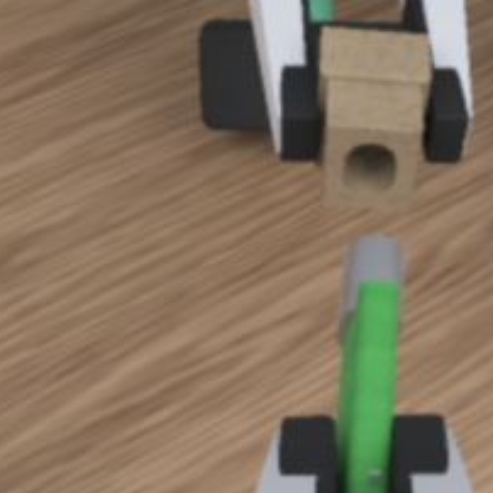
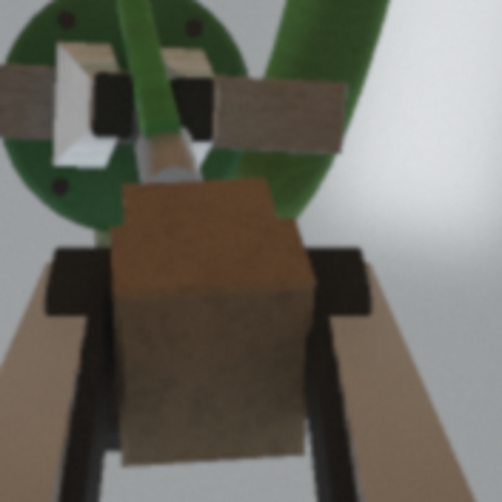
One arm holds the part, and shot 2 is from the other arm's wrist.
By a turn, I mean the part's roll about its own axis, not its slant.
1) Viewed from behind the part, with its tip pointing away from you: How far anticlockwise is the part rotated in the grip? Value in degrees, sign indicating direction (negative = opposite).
-12
